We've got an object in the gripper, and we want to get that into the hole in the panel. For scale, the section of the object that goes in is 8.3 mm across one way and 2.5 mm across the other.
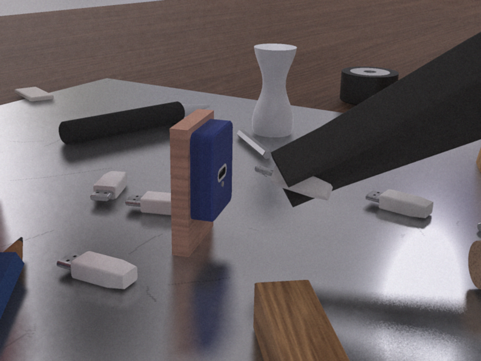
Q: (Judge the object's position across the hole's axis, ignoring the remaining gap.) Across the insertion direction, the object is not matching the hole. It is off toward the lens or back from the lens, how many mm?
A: Back from the lens, 4.9 mm.

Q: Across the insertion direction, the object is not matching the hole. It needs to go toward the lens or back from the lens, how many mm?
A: Toward the lens, 4.9 mm.

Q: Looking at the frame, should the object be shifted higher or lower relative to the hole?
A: Lower

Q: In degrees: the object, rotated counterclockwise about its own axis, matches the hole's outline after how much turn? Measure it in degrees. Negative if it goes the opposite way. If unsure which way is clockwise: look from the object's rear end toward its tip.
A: 29

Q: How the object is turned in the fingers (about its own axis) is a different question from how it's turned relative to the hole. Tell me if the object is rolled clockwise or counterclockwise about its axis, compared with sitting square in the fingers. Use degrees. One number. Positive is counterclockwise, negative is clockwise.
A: 19

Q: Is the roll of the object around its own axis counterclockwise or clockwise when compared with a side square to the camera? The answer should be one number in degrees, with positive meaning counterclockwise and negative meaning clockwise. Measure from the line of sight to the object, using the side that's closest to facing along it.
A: -6

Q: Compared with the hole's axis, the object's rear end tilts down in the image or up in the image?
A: Down

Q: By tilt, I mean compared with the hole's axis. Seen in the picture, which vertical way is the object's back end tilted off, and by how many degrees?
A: Down, 11°
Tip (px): [257, 169]
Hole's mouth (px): [222, 172]
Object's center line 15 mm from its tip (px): [295, 181]
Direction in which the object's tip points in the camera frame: [-0.91, -0.30, 0.28]

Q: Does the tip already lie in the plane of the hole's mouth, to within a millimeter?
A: No
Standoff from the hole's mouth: 11.8 mm
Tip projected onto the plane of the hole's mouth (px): [226, 165]
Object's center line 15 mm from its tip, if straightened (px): [297, 173]
